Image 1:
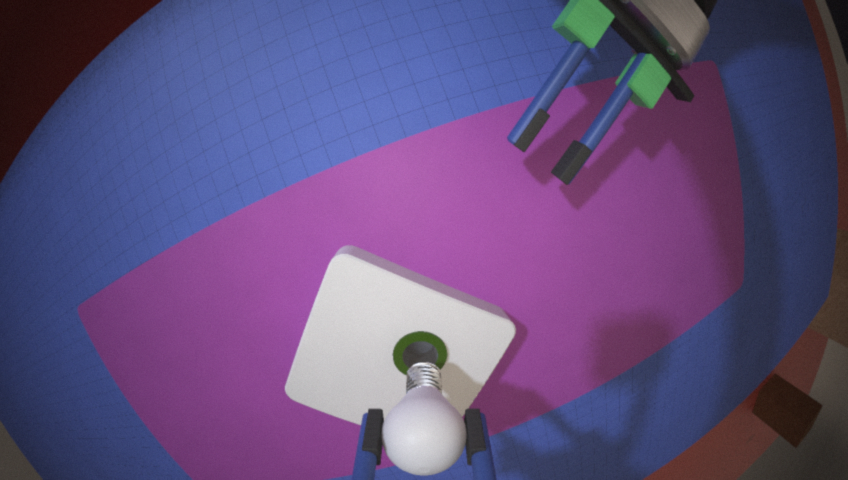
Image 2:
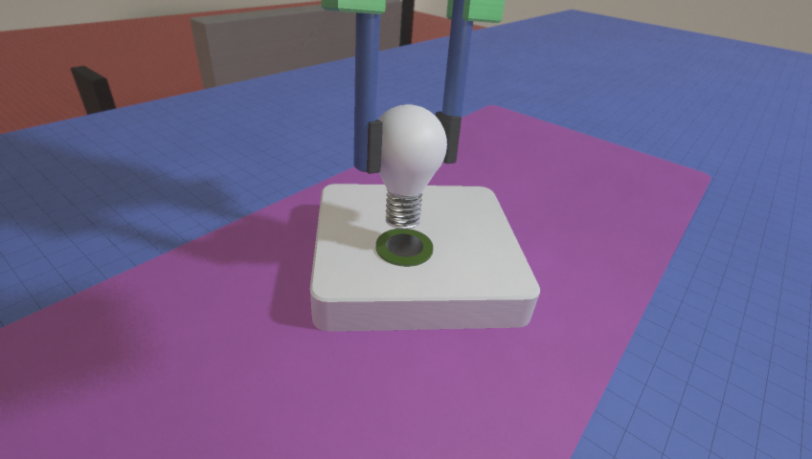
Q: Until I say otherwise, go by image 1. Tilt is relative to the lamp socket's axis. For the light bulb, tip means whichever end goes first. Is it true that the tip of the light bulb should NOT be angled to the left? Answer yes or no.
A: no
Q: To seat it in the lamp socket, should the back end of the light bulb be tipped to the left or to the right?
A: right
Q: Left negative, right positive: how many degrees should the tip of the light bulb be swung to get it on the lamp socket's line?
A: -6°
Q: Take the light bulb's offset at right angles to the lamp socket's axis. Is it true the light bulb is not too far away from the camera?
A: No
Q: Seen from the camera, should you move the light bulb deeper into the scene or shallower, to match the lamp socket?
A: Shallower
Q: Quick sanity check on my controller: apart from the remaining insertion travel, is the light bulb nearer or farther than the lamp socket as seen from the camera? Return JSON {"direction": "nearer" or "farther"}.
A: {"direction": "farther"}
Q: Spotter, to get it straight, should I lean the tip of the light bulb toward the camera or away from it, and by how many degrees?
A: Away from the camera, 8°
